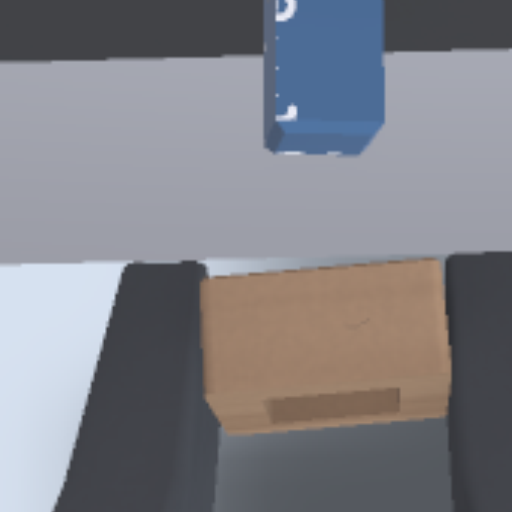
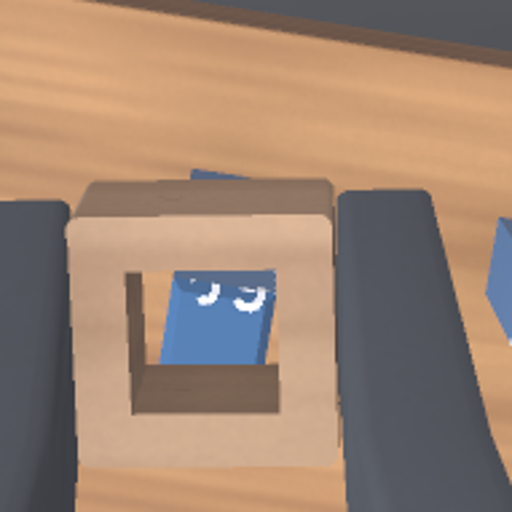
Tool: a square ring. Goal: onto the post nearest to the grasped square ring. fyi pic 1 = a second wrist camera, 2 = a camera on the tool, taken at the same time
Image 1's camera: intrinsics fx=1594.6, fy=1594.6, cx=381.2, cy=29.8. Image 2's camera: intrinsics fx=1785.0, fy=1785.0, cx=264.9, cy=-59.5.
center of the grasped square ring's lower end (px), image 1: [325, 296]
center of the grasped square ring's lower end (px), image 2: [213, 297]
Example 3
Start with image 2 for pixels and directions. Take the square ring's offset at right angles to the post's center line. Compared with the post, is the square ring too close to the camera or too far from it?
Too close
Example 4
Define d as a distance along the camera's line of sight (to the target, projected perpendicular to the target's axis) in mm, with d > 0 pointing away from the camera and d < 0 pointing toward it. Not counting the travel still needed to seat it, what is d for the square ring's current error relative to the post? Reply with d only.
-6.6
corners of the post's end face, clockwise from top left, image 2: [181, 291], [265, 304], [251, 386], [167, 373]
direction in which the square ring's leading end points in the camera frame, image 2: [0.05, -0.16, 0.99]
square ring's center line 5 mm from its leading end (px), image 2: [207, 321]
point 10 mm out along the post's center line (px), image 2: [213, 375]
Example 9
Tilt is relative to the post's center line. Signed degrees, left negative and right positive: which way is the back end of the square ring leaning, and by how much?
-3°
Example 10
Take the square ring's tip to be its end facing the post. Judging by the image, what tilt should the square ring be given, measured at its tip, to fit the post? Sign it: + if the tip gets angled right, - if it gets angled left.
-3°
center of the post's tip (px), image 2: [216, 339]
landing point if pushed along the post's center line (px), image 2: [216, 261]
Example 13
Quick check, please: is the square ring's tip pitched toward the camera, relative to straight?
Yes
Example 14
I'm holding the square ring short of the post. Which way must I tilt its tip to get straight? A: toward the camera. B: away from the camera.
B
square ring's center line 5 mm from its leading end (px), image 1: [329, 355]
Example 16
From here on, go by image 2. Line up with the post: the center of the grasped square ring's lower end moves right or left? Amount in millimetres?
right, 0.5 mm
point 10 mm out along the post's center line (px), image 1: [324, 265]
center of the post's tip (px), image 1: [322, 144]
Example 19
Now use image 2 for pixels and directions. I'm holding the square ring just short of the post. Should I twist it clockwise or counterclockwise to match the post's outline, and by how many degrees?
Clockwise, 11 degrees.
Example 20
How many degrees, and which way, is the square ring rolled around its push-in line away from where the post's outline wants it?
11° counterclockwise.
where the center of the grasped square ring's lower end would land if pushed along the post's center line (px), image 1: [324, 163]
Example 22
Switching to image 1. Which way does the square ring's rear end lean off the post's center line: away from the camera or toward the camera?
toward
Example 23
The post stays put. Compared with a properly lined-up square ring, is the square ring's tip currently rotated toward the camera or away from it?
The tip is rotated 6° away from the camera.
